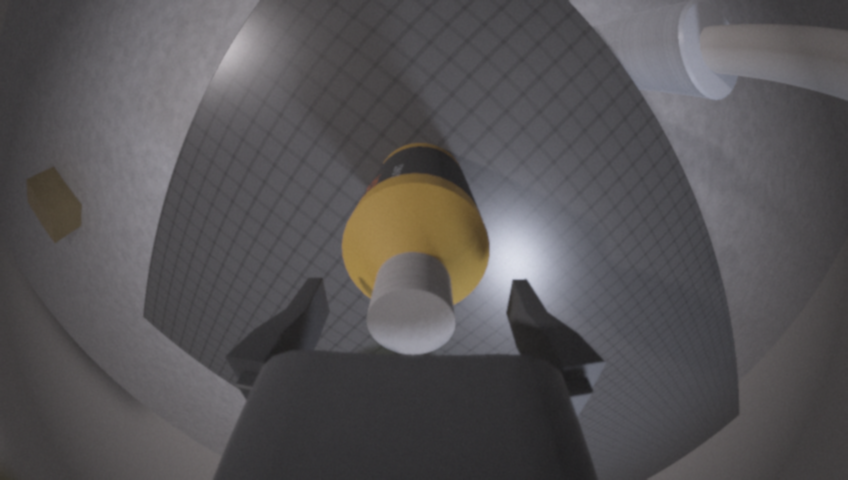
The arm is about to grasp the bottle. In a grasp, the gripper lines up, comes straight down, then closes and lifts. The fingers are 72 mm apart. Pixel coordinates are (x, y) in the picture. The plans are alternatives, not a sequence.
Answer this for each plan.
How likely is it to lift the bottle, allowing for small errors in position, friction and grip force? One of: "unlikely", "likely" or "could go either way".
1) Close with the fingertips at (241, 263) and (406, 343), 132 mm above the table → unlikely
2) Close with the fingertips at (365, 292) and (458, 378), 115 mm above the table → unlikely
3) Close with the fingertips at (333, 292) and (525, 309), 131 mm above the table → likely
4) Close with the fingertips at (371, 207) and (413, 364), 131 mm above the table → likely
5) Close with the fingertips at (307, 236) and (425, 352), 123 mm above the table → unlikely
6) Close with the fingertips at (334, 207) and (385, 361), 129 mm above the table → unlikely
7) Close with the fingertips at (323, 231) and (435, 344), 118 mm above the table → could go either way
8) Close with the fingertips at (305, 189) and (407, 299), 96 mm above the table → unlikely
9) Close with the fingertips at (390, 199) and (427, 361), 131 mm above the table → likely
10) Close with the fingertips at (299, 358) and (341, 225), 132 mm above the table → unlikely
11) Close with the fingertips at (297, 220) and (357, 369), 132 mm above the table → unlikely
